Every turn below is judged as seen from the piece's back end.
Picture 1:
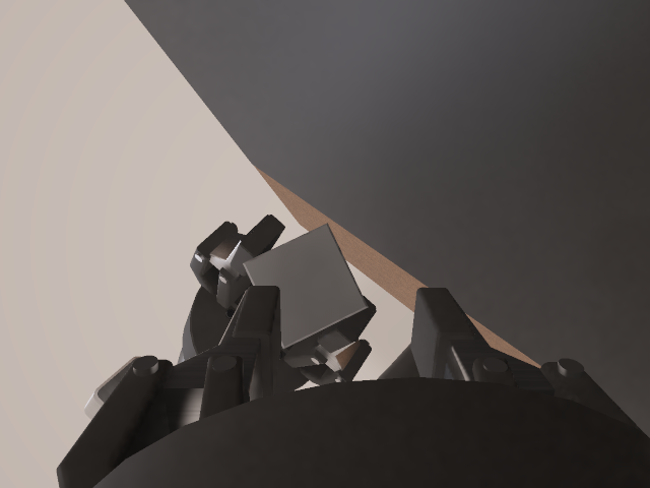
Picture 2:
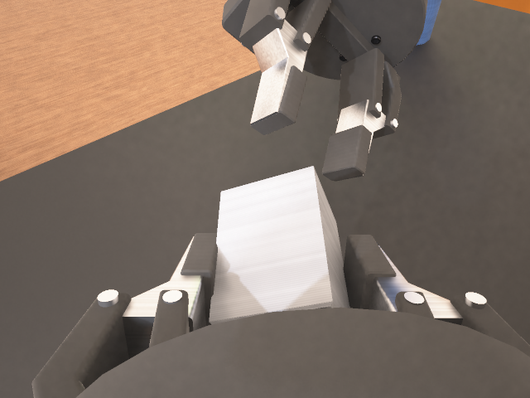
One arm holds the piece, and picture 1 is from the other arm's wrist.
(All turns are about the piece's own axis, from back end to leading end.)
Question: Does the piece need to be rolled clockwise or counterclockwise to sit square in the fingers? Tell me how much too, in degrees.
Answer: Clockwise, 23°
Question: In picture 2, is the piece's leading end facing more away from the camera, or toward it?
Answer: Away
